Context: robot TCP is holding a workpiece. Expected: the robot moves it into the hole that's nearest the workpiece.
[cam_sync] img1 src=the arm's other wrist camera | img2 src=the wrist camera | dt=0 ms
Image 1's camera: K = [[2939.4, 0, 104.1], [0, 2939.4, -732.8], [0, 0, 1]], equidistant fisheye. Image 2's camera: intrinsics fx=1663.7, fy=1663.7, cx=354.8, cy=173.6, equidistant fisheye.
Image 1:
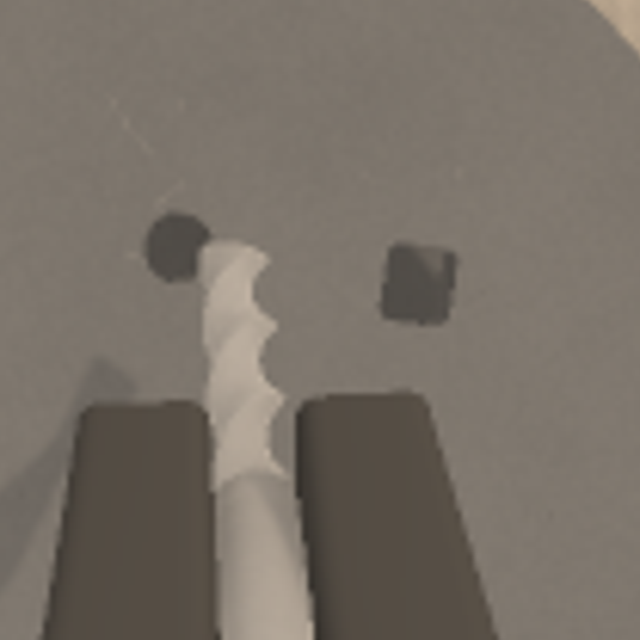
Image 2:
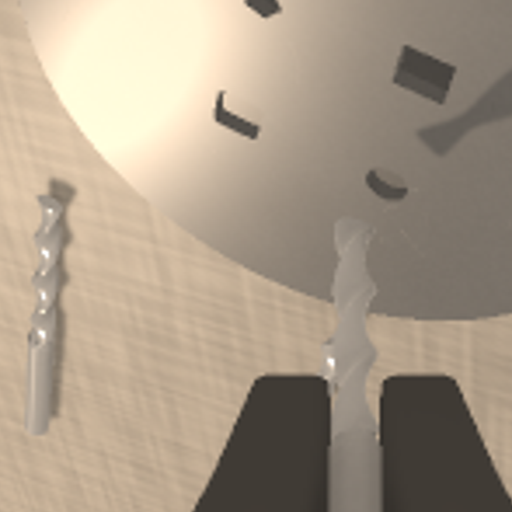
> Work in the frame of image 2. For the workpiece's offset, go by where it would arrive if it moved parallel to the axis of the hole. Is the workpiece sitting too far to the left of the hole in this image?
Yes
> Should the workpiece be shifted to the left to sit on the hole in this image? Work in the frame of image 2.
No
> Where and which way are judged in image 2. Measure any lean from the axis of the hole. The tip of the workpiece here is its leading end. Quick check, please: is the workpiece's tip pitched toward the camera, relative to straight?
No
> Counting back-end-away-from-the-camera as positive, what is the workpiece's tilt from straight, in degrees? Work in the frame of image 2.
-24 degrees
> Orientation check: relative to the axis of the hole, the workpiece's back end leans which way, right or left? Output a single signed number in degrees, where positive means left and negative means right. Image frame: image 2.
-15
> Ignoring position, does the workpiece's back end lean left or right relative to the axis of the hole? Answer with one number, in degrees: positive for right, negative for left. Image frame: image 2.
15
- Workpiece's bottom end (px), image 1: [233, 257]
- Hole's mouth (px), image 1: [178, 247]
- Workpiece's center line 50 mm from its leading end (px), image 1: [263, 601]
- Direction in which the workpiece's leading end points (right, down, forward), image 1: [0.01, -0.03, 1.00]
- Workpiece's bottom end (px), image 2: [355, 226]
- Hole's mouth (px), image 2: [386, 184]
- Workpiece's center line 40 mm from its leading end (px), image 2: [355, 456]
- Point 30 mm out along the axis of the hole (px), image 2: [276, 380]
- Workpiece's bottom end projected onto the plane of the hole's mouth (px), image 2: [381, 181]
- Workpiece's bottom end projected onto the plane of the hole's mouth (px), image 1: [188, 251]
